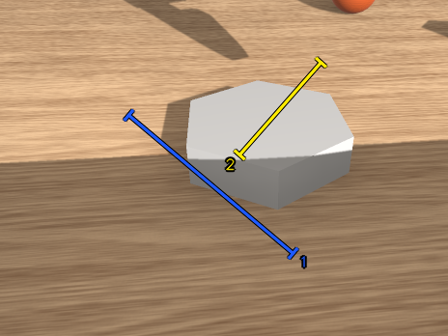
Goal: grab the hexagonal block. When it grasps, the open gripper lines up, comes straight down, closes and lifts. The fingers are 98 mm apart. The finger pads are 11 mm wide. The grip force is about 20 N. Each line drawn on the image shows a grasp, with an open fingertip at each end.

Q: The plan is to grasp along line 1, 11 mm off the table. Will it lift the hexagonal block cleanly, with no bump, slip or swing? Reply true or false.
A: false
